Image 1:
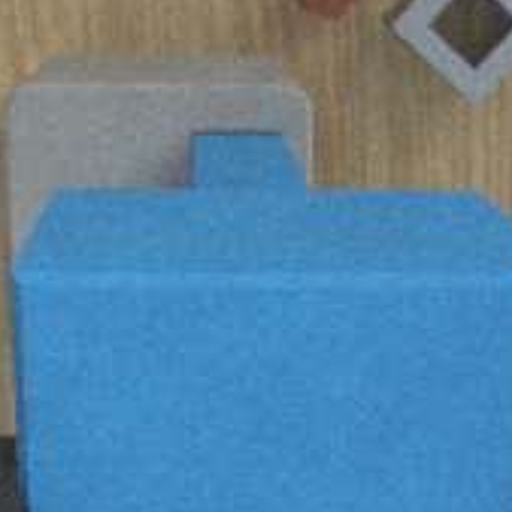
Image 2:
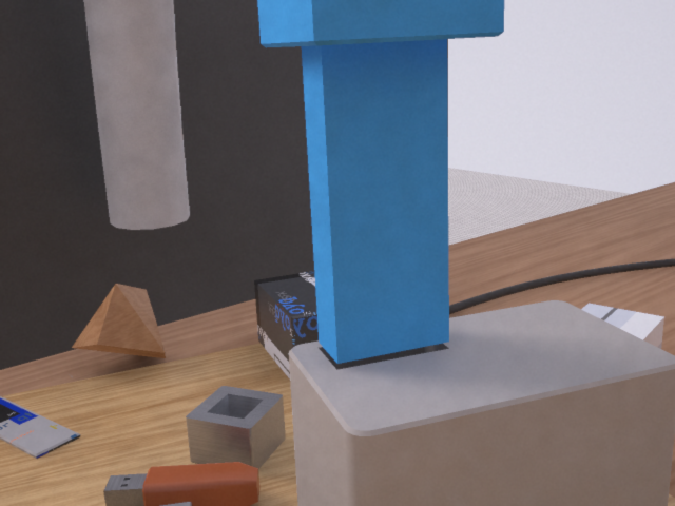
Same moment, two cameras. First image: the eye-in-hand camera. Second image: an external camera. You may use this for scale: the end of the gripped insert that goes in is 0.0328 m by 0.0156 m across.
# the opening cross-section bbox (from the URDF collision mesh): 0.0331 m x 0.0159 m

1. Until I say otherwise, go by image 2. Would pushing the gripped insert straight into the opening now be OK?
Yes. It's lined up and straight, so guide it straight in.

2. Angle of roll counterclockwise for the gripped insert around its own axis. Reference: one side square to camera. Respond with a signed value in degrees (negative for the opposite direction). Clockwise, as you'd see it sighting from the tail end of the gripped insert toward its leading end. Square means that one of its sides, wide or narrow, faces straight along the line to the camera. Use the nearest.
+22
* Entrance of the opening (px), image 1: (236, 221)
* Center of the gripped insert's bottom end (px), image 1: (236, 224)
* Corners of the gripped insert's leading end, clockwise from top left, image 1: (193, 133), (282, 134), (278, 312), (192, 312)
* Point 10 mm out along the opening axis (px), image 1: (238, 235)
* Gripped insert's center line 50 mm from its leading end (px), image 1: (251, 307)
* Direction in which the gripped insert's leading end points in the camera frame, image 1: [0.02, -0.19, 0.98]
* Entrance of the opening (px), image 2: (383, 348)
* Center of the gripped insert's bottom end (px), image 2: (383, 342)
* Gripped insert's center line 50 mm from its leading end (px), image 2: (377, 163)
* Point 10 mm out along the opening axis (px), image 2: (382, 314)
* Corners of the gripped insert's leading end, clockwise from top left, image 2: (318, 342), (424, 323), (449, 341), (337, 363)
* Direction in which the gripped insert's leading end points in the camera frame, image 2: [0.05, 0.96, 0.28]
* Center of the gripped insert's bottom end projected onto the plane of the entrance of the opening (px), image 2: (383, 347)
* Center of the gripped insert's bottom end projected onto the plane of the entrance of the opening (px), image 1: (236, 222)
